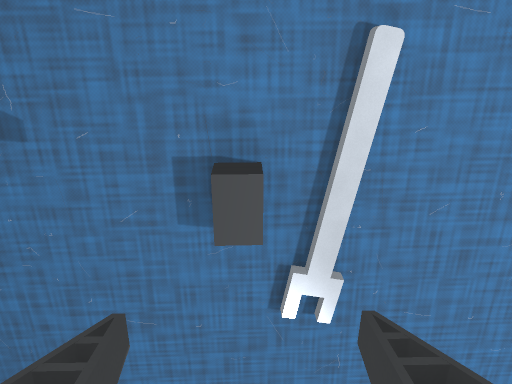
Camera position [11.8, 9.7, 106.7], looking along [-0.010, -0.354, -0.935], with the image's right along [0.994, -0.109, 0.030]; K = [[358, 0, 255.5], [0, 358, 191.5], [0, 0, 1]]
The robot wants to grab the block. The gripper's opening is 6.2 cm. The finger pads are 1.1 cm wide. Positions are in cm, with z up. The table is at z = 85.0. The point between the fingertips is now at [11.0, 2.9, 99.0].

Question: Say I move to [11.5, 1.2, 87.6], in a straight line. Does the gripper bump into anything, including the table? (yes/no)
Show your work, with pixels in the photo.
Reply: Path of the gripper's tip: [244, 328] to [255, 213]
Height above the table: 14.0 cm to 2.6 cm
Nothing is in the way.
Answer: no
